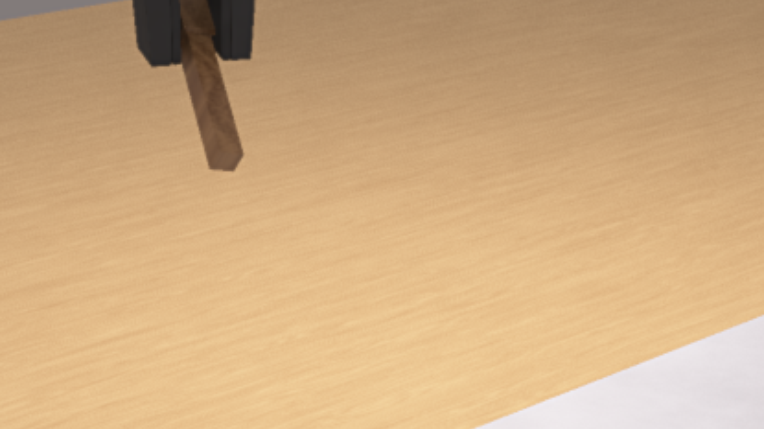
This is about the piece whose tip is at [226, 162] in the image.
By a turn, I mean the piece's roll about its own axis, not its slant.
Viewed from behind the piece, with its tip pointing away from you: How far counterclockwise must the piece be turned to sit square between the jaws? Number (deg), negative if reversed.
-16
